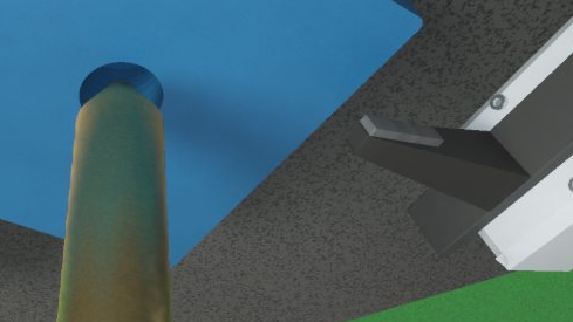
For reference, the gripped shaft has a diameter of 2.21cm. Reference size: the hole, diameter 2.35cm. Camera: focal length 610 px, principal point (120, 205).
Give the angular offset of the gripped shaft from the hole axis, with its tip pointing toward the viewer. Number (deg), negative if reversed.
1

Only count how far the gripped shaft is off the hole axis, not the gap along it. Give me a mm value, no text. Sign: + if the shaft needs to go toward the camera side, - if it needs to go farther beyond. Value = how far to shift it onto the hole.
-5.9

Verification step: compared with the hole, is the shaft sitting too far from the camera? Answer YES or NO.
NO

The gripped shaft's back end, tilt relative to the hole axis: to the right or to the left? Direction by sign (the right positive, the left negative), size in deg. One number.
-1

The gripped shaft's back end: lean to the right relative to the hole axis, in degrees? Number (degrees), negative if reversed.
-1

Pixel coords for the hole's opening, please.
(121, 97)

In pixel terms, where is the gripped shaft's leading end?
(120, 92)

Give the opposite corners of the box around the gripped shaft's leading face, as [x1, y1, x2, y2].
[106, 80, 134, 102]

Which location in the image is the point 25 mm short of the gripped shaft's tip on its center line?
(118, 159)

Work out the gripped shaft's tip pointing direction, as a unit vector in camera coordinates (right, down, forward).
[0.02, -0.76, 0.64]

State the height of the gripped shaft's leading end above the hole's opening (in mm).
5.1

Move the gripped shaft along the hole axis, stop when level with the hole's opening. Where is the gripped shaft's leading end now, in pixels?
(120, 80)

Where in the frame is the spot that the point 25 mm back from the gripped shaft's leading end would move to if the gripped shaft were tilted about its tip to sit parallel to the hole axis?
(121, 158)
